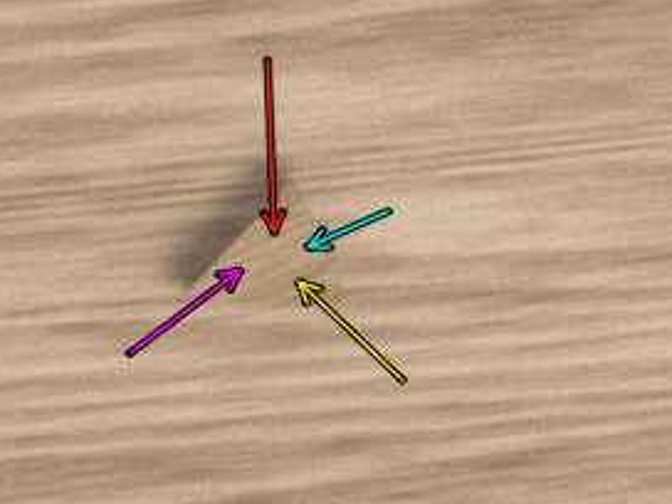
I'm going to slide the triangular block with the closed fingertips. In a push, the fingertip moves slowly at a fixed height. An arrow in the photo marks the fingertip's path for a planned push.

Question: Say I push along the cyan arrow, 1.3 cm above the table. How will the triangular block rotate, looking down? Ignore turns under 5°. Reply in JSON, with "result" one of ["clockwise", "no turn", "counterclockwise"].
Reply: {"result": "no turn"}
